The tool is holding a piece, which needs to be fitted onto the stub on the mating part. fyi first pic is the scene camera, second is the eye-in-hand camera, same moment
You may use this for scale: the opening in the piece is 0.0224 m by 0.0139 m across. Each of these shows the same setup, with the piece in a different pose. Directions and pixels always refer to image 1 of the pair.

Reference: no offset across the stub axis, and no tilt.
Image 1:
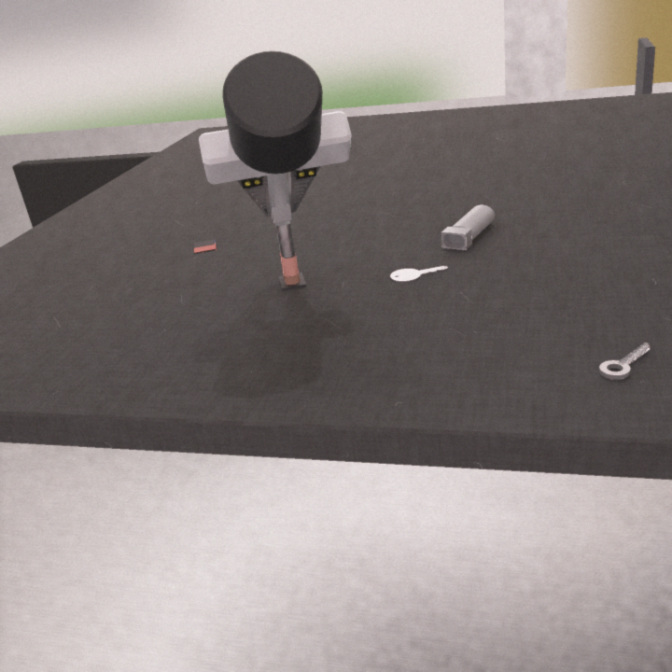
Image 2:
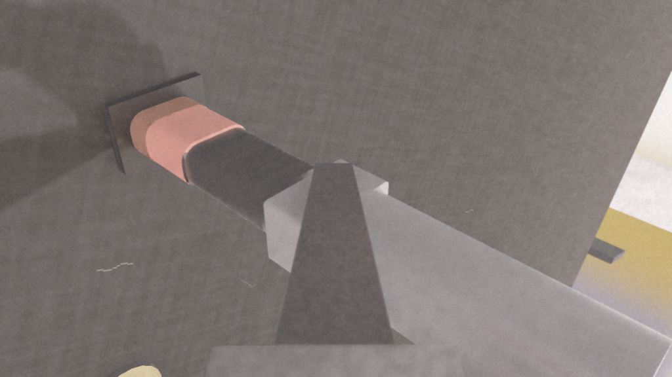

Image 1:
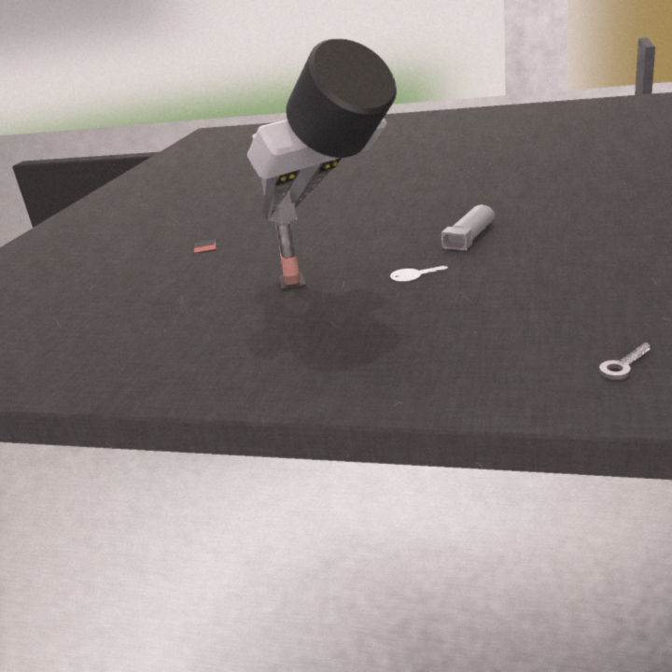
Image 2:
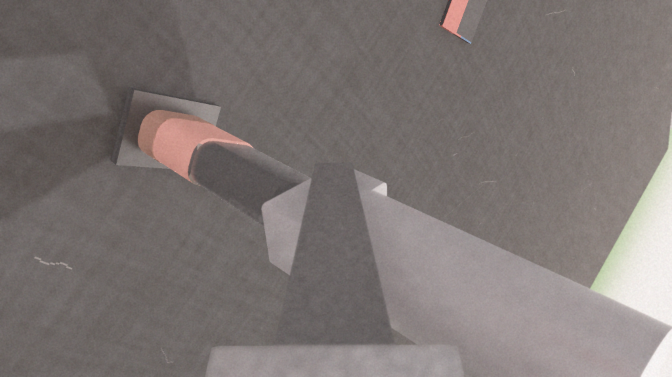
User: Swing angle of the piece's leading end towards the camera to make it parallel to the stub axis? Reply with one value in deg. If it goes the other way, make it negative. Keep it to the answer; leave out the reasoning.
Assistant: 2
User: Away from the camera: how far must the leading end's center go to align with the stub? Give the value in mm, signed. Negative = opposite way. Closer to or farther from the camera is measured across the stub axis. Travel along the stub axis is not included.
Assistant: 0.3
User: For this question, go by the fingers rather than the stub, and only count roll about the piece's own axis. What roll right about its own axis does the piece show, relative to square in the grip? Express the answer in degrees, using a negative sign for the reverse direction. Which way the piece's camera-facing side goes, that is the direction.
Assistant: 0

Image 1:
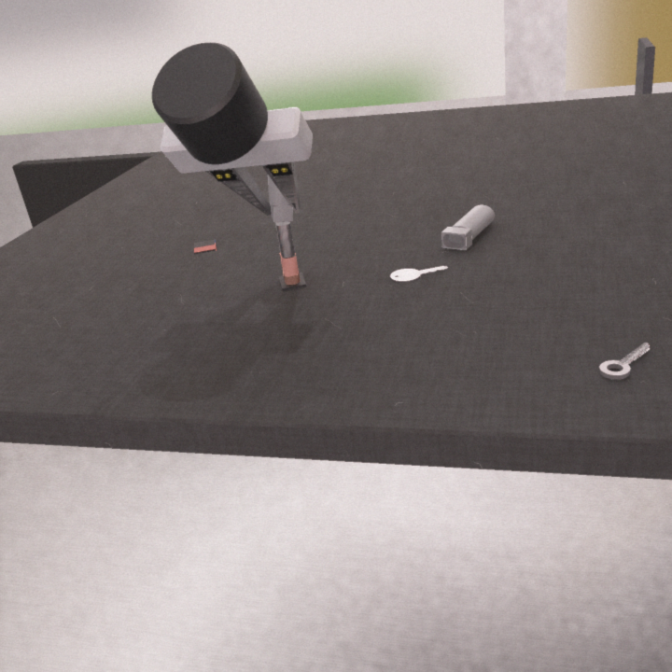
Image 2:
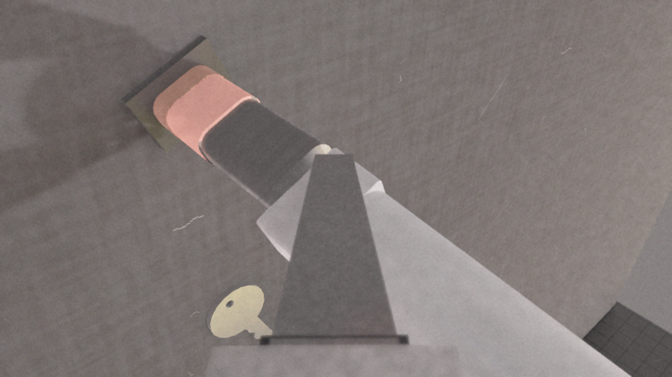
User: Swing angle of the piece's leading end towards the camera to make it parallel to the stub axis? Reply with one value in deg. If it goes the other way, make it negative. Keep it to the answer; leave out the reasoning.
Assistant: 1
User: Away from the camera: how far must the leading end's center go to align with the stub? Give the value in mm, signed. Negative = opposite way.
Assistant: 3.7
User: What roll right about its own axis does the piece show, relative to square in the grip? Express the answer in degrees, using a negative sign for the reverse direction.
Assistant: 26
